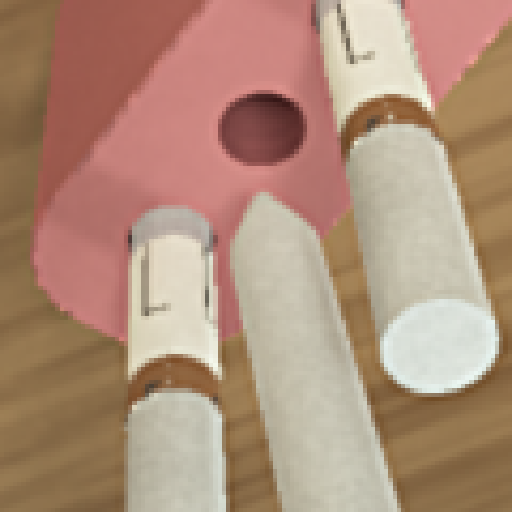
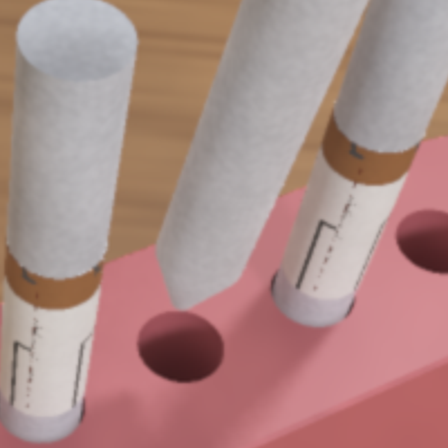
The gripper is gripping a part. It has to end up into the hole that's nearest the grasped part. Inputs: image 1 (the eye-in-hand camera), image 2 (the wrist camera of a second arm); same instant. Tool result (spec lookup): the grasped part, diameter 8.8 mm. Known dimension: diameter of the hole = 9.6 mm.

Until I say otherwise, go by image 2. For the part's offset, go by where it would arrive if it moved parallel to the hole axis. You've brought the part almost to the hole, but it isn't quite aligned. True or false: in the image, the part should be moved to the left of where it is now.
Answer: False

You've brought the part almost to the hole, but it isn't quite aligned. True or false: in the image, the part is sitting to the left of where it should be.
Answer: True

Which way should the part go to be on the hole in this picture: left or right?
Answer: right

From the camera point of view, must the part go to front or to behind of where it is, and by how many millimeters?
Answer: To behind, 1.7 mm

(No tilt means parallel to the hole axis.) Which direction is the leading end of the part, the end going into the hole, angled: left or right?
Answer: left

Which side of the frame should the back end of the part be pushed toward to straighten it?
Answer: Left
